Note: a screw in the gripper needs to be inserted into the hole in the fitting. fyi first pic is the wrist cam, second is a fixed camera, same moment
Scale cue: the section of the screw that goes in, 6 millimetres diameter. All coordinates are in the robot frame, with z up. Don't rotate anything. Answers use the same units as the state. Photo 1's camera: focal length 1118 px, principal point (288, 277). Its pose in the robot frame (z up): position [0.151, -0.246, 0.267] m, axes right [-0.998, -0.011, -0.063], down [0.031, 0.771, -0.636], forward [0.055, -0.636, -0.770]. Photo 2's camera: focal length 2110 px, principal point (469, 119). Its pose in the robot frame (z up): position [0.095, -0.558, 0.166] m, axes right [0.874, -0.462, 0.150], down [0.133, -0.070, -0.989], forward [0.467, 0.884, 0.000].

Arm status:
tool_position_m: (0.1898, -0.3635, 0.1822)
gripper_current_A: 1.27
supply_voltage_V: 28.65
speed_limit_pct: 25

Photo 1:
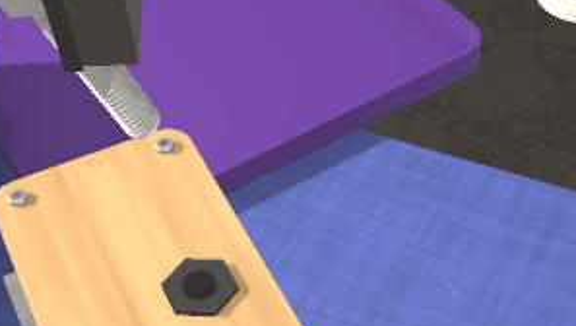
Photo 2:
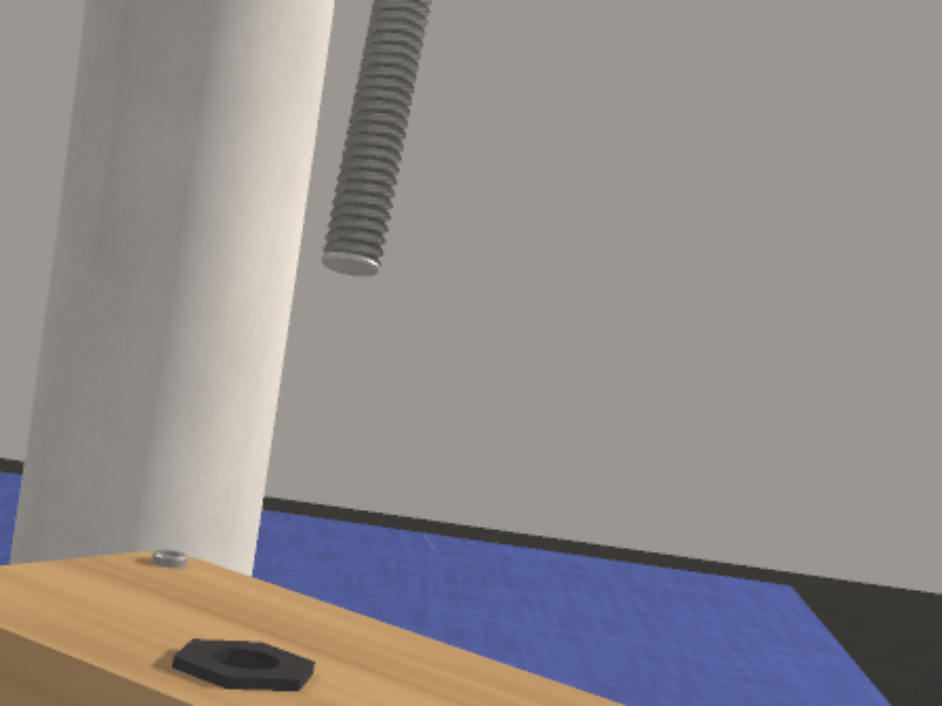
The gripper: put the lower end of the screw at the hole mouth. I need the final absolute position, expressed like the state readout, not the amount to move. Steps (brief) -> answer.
Now at (0.1898, -0.3635, 0.1822)
Move by (-0.0041, 0.0012, -0.0385)
x: 0.1898 - 0.0041 = 0.1857
y: -0.3635 + 0.0012 = -0.3623
z: 0.1822 - 0.0385 = 0.1437
So: (0.1857, -0.3623, 0.1437)
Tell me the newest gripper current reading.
1.27 A
